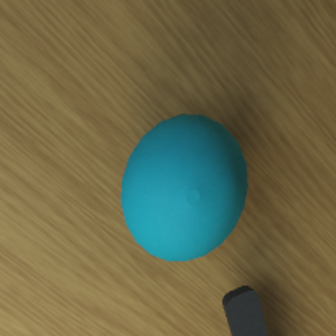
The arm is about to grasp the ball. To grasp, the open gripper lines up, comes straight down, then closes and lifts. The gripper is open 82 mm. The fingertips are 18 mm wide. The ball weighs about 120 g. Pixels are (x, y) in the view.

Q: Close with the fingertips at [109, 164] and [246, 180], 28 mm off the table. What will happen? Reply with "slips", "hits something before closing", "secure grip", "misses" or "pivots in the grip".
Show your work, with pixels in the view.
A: Way in: clear.
The fingers overlap it by 44 mm from their tips.
Width at the pads: 72 mm
Once gripped, the pads press on it head-on.
Weight: about 120 g
Center of mass: [182, 194], 10 mm horizontally from the middle of where it's gripped
The pads can hold that.
Answer: secure grip
